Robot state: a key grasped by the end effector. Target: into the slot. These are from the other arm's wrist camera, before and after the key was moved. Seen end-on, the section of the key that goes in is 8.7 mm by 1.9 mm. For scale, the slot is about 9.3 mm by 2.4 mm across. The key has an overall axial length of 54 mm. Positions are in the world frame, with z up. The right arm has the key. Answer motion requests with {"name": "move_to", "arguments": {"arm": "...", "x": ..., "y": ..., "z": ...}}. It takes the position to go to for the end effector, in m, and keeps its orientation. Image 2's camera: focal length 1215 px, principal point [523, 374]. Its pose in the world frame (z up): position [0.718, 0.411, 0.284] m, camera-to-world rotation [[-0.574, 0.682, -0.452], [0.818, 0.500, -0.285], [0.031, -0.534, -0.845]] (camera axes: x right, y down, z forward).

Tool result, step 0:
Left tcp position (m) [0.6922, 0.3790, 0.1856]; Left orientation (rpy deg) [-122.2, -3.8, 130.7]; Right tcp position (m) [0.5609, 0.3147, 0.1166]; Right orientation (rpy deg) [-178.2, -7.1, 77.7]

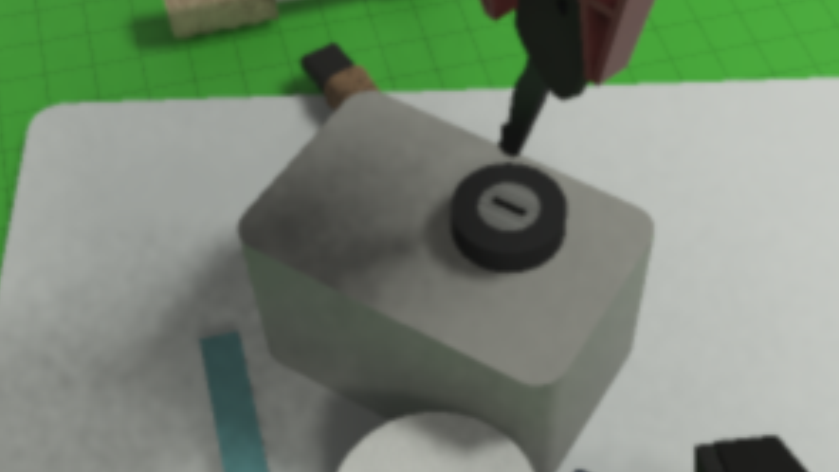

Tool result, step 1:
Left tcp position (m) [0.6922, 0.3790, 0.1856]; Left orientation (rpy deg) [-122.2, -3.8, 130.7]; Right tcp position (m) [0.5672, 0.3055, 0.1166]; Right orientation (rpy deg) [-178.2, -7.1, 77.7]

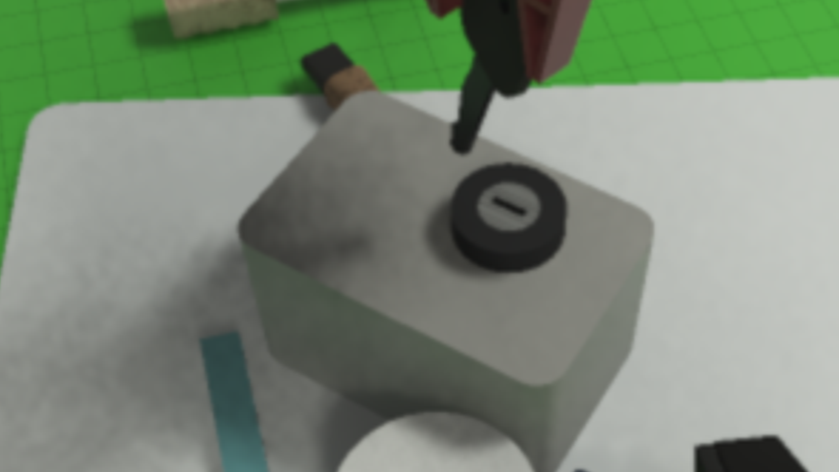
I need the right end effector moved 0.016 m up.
{"name": "move_to", "arguments": {"arm": "right", "x": 0.5672, "y": 0.3055, "z": 0.1326}}
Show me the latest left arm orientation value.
[-122.2, -3.8, 130.7]
